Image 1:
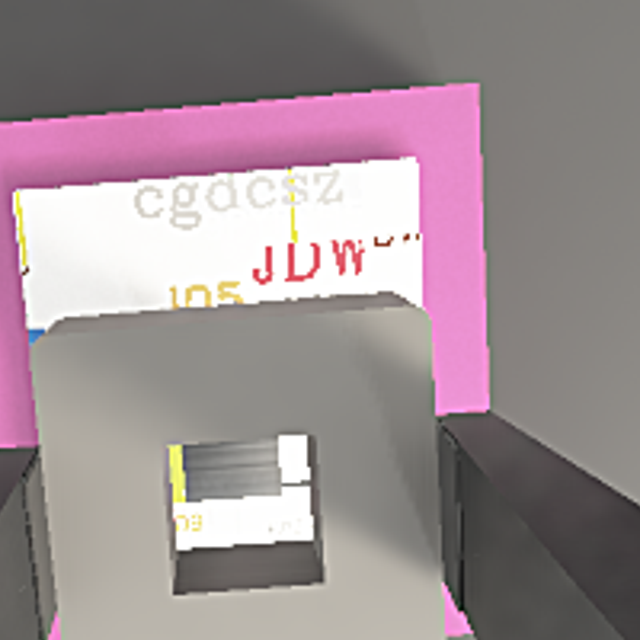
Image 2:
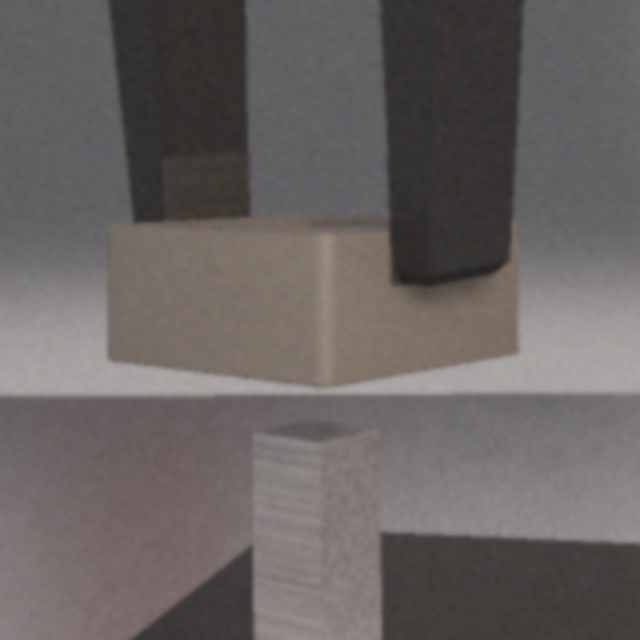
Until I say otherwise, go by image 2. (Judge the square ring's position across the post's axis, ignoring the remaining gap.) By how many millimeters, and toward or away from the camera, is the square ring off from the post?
1.4 mm toward the camera.
